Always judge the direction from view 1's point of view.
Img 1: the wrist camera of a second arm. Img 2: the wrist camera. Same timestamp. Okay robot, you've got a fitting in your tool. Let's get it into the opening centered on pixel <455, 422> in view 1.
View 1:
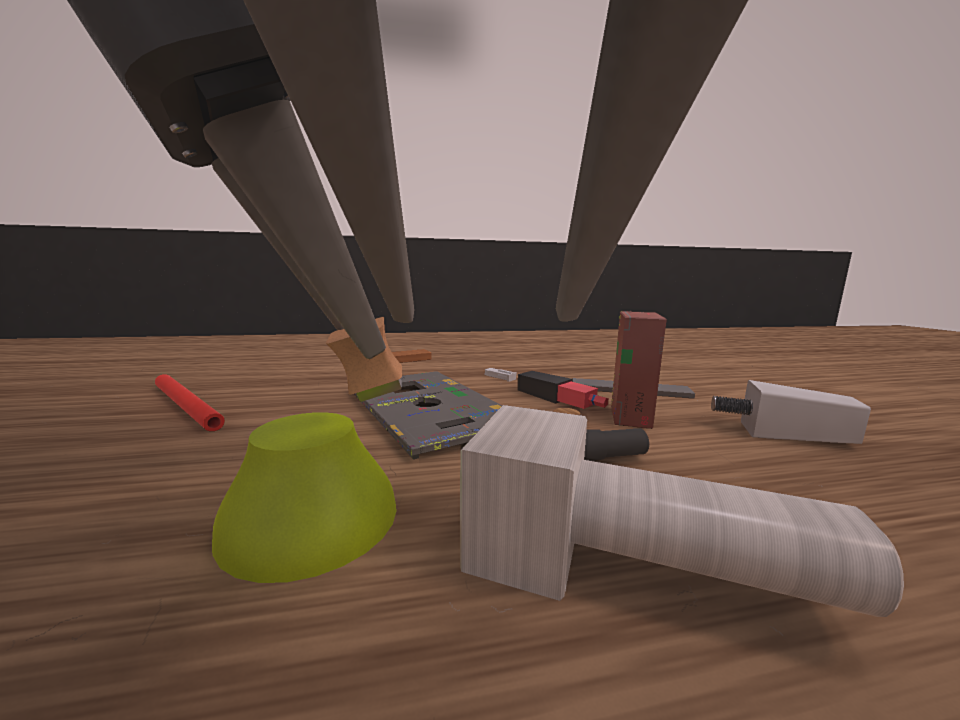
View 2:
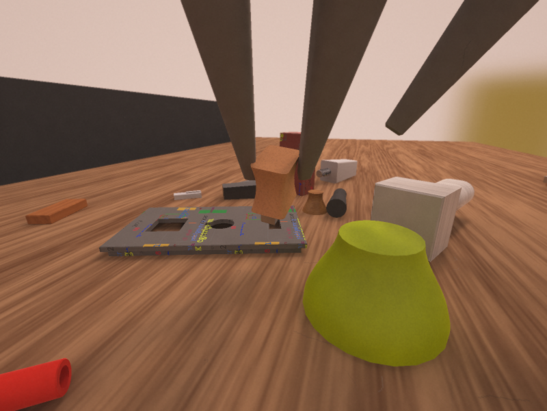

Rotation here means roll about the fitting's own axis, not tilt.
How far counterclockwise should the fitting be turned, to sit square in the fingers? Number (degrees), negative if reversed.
+22
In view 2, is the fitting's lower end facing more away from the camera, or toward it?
away
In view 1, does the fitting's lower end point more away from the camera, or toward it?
away
